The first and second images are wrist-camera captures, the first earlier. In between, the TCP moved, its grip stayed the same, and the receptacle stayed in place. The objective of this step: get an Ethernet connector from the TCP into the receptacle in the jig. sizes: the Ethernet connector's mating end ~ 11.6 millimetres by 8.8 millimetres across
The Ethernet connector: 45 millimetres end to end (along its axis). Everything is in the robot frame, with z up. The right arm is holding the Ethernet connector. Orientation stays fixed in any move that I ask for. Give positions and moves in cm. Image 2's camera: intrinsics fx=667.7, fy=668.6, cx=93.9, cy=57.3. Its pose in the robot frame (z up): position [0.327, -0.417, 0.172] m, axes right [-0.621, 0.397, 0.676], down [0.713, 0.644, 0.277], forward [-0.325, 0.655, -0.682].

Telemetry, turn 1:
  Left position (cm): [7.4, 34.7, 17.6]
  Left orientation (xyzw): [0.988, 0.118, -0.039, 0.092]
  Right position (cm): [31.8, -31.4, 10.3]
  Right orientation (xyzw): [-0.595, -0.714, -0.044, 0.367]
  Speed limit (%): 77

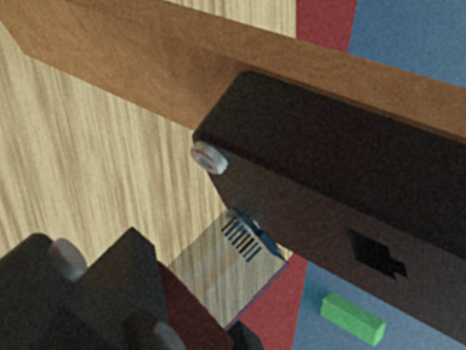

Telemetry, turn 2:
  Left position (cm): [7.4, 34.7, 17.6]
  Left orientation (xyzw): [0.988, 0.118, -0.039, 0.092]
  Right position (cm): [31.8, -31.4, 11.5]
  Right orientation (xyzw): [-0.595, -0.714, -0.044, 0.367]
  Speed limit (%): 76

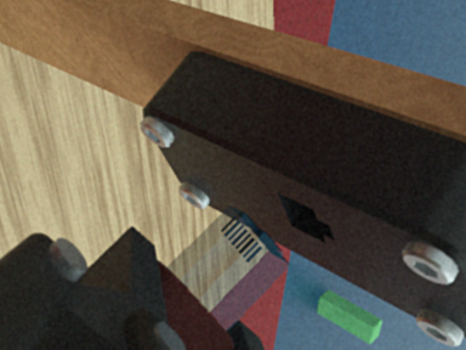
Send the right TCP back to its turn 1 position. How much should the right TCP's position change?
[0.0, 0.0, -1.2]
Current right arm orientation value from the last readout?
[-0.595, -0.714, -0.044, 0.367]
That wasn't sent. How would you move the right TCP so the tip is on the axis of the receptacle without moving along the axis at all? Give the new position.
[31.8, -30.9, 11.7]
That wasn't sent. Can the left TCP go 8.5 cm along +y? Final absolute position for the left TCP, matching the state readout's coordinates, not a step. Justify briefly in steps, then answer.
Now at [7.4, 34.7, 17.6]
Move by [0.0, 8.5, 0.0]
x: 7.4 + 0.0 = 7.4
y: 34.7 + 8.5 = 43.2
z: 17.6 + 0.0 = 17.6
=> [7.4, 43.2, 17.6]
